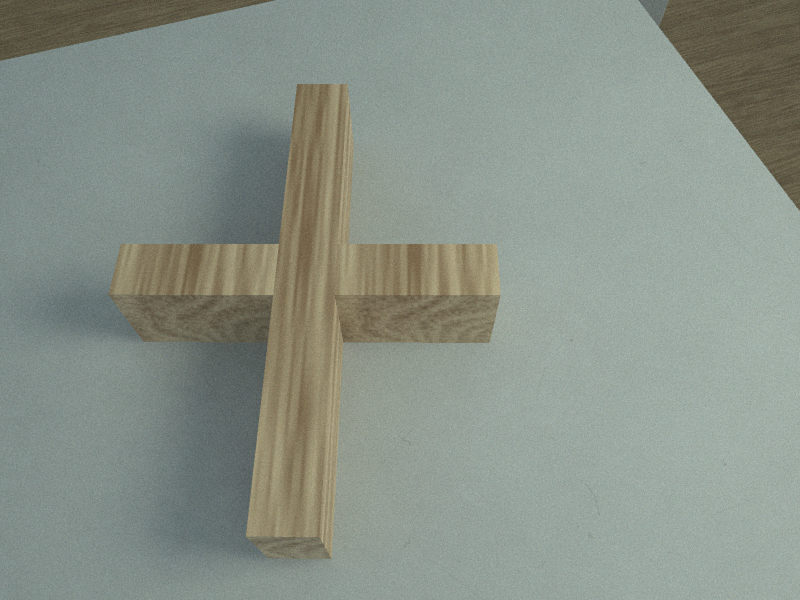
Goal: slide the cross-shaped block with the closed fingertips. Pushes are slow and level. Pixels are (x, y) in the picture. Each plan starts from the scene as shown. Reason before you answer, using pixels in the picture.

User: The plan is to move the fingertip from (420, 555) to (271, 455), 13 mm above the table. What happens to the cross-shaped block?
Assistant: Center of mass: (312, 295)
Looking along the push, its line passes 52 mm left of the center of mass.
Pushing on the left turns it clockwise.
Answer: It slides, and turns clockwise by about 20° (seen from above).

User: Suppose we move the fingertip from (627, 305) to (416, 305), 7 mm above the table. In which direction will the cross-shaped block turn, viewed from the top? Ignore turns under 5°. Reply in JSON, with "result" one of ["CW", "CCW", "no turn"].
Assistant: Center of mass: (312, 295)
Looking along the push, its line passes 2 mm right of the center of mass.
That leaves almost no lever to turn it.
Answer: {"result": "no turn"}

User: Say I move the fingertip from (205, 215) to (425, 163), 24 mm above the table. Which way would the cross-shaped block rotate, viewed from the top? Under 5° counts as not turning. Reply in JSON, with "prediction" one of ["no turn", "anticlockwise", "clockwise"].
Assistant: Center of mass: (312, 295)
Looking along the push, its line passes 39 mm left of the center of mass.
Pushing on the left turns it clockwise.
Answer: {"prediction": "clockwise"}
